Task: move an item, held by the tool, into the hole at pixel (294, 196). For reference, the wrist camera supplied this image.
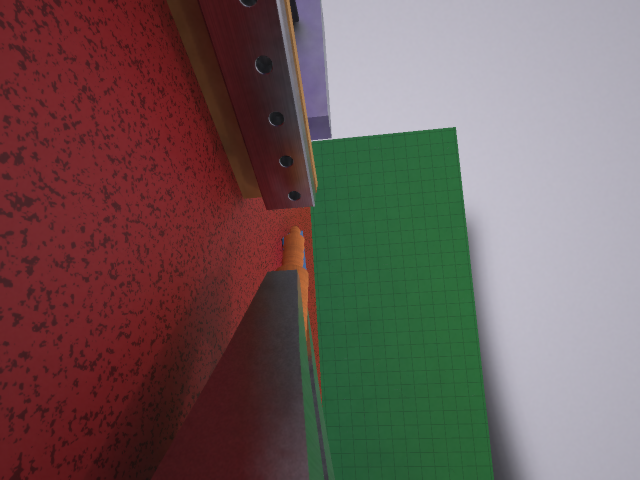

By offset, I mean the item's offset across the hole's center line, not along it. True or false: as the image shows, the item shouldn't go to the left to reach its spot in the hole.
False
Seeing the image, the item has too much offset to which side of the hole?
The right
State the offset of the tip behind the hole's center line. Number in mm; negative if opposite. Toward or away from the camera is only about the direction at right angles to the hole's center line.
6.6
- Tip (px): (295, 228)
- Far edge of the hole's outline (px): (294, 200)
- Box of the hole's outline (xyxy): [288, 191, 300, 200]
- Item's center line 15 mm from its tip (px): (293, 254)
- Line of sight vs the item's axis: 47°
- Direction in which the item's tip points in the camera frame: [0.01, -0.75, 0.66]
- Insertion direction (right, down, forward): [0.01, -0.75, 0.66]
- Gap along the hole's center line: 13.9 mm
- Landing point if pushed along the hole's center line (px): (296, 206)
